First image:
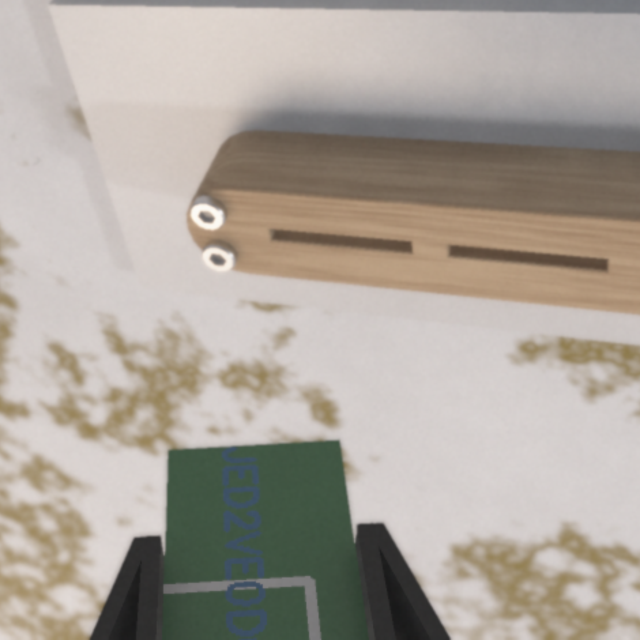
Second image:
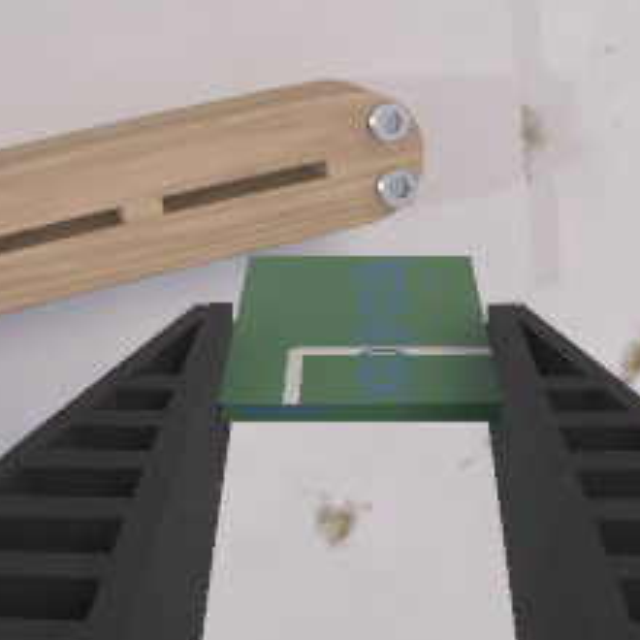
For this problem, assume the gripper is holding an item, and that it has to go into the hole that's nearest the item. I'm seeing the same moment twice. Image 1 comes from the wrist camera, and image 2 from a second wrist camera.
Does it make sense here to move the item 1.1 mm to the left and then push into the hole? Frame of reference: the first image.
No. That move goes the wrong way. Tilt the item's rear end 18 deg to the left and 12 deg away from the viewer, pivoting on its leading end. Twist it 7 deg anticlockwise, as seen from its rear end. Move the item 1.1 mm to the right. Then guide it straight in.
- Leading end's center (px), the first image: (254, 448)
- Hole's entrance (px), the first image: (339, 241)
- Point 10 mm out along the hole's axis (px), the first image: (323, 283)
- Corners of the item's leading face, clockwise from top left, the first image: (167, 448), (340, 438), (340, 448), (168, 458)
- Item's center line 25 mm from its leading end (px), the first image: (263, 605)
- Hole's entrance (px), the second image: (246, 187)
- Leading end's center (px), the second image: (360, 264)
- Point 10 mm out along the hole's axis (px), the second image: (266, 202)
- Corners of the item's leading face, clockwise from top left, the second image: (249, 255), (470, 255), (469, 273), (250, 273)
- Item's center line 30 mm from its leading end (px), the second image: (359, 401)
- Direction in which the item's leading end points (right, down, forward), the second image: [0.01, -0.48, 0.88]
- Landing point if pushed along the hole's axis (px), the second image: (254, 185)
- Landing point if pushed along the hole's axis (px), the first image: (332, 240)

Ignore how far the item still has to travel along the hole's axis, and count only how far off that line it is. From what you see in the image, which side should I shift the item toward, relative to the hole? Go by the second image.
The left

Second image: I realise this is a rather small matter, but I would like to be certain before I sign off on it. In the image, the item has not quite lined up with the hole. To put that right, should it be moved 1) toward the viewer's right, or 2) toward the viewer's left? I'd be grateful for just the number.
2
